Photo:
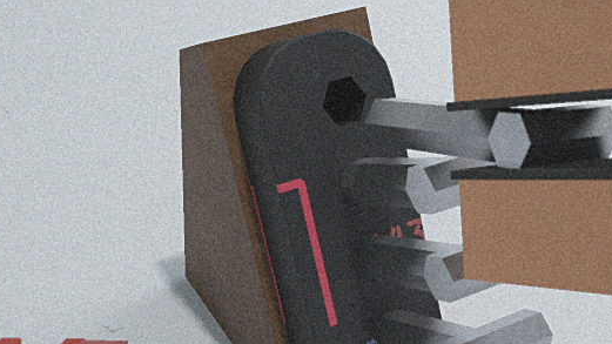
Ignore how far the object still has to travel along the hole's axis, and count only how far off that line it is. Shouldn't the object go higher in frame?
Yes
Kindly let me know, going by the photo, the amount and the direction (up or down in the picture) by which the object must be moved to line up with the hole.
Up, 3.8 mm
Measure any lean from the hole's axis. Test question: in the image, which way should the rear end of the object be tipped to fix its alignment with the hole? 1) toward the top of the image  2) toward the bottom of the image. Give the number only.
1
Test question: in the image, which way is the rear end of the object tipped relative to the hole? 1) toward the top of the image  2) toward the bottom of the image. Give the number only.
2
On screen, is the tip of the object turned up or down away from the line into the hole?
up
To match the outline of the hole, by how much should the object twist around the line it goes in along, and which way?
Anticlockwise, 9°.
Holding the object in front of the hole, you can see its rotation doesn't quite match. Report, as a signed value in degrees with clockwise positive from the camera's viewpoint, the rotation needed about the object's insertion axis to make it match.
-9 degrees
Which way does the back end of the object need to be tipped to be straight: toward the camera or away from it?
The back end needs to be tipped toward the camera.
